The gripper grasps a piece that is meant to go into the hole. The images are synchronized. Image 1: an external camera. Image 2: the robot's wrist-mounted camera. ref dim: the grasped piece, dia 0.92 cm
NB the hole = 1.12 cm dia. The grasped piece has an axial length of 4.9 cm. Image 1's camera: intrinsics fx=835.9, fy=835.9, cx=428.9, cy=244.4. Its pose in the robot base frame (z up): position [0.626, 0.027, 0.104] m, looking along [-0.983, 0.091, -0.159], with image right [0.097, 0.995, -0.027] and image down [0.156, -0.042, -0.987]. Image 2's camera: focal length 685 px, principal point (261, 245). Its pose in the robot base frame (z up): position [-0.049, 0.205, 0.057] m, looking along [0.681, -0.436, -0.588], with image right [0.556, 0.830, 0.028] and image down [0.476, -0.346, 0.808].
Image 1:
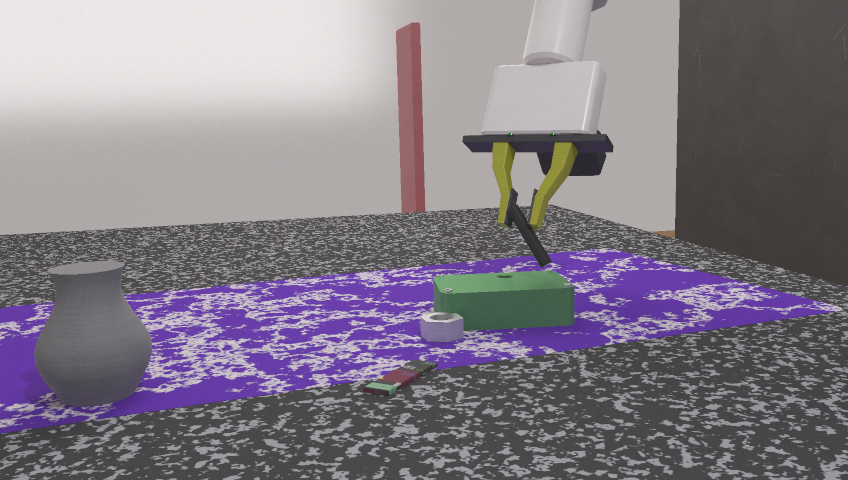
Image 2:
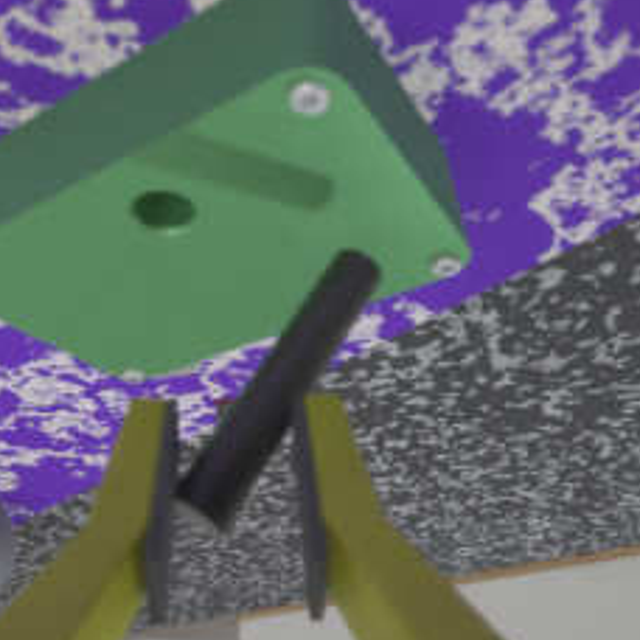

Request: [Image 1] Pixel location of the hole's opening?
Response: (504, 276)
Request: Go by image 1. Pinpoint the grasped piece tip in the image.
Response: (546, 264)
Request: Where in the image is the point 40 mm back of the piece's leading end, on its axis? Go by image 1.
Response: (518, 217)
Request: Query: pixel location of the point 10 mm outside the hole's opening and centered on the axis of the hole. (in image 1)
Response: (504, 263)
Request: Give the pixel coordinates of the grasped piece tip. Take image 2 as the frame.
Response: (358, 267)
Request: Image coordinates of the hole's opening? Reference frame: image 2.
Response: (163, 213)
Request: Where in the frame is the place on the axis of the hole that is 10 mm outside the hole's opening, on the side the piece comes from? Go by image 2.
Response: (160, 260)
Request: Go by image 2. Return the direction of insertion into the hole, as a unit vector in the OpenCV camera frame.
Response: [-0.03, -0.81, 0.59]
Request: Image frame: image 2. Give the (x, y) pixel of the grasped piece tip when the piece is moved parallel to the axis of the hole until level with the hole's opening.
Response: (351, 216)
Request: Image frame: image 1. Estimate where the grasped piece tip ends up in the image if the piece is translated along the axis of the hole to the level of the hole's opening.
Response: (546, 280)
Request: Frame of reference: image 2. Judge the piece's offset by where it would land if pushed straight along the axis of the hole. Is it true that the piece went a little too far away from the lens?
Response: Yes
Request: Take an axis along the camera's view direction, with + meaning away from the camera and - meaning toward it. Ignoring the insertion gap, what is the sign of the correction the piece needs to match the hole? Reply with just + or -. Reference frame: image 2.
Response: -
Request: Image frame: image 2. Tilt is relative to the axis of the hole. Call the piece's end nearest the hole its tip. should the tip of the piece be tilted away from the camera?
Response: no
